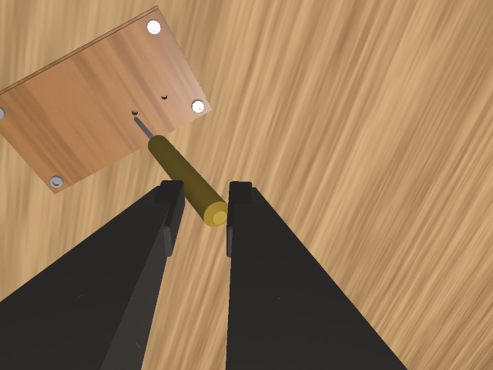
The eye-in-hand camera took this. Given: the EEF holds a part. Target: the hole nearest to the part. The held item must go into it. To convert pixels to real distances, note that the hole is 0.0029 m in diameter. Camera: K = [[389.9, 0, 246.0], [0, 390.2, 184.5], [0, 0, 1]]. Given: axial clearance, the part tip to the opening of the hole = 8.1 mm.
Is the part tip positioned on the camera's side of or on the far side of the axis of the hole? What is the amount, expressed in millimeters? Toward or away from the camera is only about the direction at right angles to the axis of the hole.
0 mm

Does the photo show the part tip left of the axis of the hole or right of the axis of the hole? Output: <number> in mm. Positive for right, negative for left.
0

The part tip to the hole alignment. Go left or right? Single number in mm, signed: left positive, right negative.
0

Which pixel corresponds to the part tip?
(134,117)

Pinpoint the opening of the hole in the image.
(134,112)

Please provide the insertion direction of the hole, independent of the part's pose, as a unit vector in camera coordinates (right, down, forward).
[-0.21, -0.46, 0.86]

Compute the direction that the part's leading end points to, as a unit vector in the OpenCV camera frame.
[-0.47, -0.43, 0.77]

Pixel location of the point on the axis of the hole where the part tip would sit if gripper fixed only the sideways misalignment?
(134,117)

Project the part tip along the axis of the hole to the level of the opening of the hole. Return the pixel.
(135,112)

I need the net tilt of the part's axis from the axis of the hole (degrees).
16 degrees
